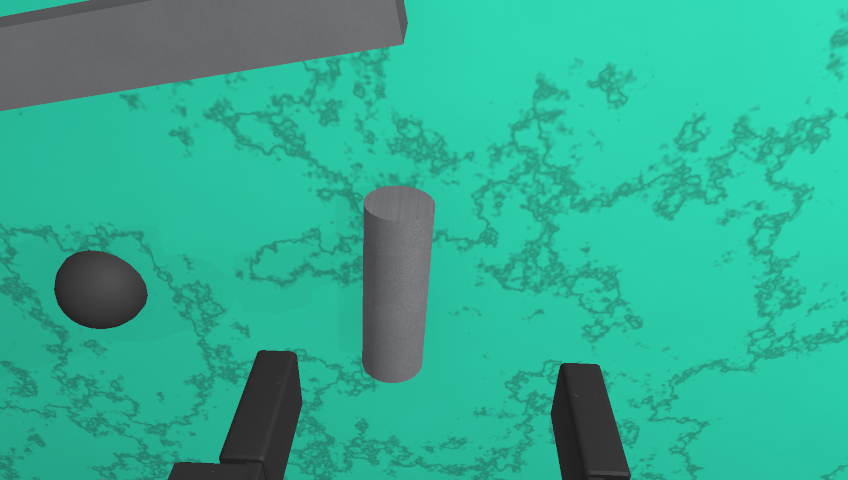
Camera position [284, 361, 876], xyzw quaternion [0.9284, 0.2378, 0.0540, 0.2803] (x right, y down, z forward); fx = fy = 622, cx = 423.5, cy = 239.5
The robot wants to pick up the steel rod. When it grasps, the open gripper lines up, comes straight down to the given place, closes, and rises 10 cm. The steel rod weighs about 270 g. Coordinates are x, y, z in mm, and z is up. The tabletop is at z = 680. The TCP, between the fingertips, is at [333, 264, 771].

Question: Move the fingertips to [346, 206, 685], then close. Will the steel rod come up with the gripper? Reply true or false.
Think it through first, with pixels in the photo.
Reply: Open fingertips: [321, 321] and [469, 327]
Their height above the table: 5 mm
Way in: clear.
The fingers overlap it by 20 mm from their tips.
Width at the pads: 24 mm
Once gripped, the pads press on it head-on.
Weight: about 270 g
Center of mass: [395, 288], 24 mm horizontally from the middle of where it's gripped
The pads can hold that.
Answer: true

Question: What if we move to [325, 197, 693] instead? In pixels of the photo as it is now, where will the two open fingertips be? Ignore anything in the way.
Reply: [257, 329] and [410, 335]

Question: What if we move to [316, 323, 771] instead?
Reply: [334, 141] and [665, 153]
